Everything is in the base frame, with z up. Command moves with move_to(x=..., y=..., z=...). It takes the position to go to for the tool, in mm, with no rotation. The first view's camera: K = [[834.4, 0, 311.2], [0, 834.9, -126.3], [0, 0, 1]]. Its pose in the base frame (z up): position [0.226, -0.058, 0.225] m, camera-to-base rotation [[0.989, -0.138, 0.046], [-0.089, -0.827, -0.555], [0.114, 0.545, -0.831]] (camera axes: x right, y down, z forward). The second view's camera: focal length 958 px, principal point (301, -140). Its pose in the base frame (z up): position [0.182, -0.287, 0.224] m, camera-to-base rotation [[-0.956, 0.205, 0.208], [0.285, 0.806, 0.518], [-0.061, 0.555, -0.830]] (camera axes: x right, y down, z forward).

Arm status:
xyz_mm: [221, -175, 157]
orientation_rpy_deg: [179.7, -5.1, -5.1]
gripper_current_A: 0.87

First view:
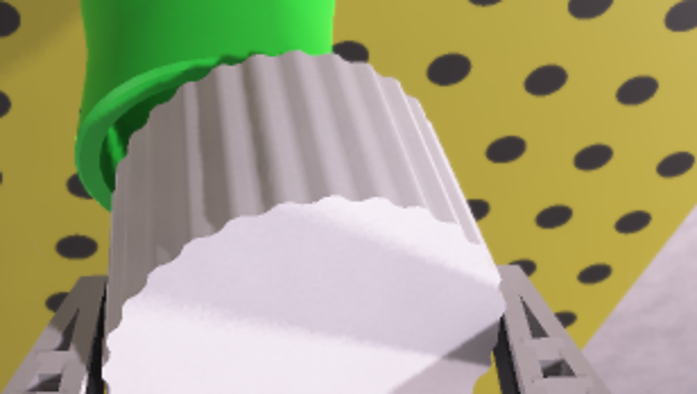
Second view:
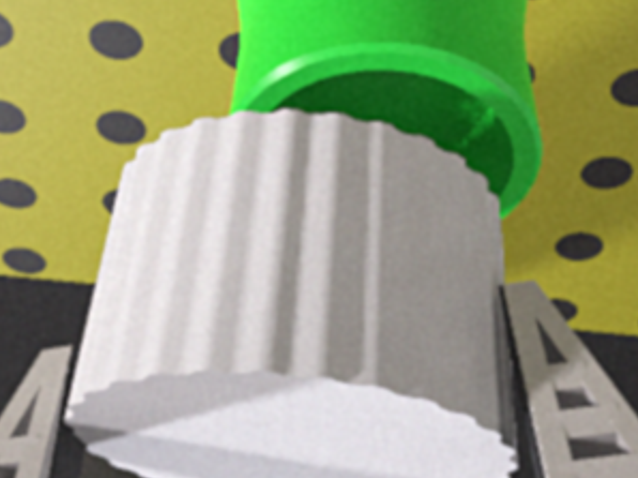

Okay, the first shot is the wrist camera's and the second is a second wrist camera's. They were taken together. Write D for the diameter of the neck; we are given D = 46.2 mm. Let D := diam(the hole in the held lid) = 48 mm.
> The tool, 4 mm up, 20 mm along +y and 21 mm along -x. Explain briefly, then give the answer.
Now at [221, -175, 157]
Move by [-21, 20, 4]
x: 221 - 21 = 200
y: -175 + 20 = -155
z: 157 + 4 = 161
=> move_to(x=200, y=-155, z=161)
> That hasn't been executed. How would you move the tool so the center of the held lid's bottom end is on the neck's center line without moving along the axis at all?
move_to(x=210, y=-175, z=157)
